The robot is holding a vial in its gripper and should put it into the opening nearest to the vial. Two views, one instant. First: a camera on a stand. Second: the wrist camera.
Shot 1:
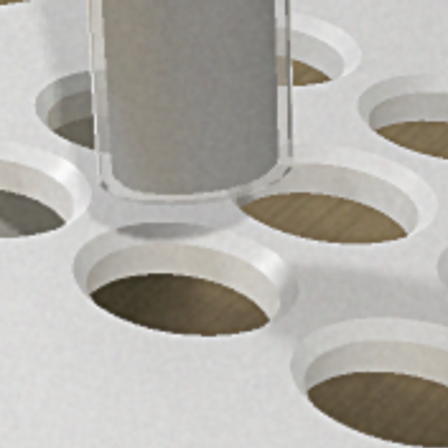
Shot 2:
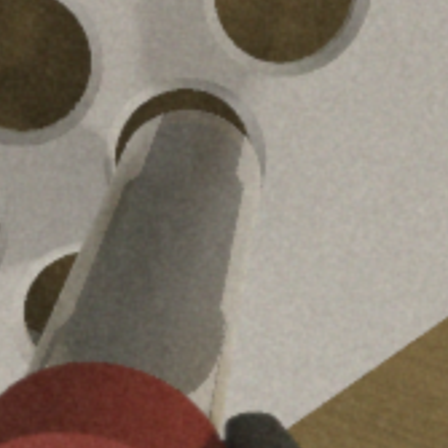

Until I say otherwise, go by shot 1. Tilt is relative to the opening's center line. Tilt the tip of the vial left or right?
Left
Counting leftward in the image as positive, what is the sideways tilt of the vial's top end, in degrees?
12°
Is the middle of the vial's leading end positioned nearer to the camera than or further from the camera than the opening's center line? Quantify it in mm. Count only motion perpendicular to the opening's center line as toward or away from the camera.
further, 0.1 mm
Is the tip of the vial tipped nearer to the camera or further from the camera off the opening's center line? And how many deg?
nearer, 10°
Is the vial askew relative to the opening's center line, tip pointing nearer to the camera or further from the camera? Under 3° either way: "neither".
nearer
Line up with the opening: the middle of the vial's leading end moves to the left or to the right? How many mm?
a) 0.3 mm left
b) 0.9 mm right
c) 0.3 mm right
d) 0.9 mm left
b
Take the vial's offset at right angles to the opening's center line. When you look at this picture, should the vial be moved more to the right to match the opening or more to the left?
right
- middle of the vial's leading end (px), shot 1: [194, 178]
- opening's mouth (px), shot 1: [184, 276]
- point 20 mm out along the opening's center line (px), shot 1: [211, 132]
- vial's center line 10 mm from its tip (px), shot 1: [191, 98]
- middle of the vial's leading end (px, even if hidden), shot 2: [189, 177]
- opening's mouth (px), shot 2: [184, 160]
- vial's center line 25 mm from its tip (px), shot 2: [172, 235]
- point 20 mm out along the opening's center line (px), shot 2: [193, 176]
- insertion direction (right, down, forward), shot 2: [0.00, -0.29, 0.96]
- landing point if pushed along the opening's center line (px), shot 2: [184, 166]
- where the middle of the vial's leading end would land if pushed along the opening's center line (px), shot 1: [177, 275]
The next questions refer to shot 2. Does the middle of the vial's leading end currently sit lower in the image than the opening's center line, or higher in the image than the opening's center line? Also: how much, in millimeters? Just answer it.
lower, 0.9 mm
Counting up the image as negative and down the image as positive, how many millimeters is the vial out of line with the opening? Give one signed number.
+0.9 mm
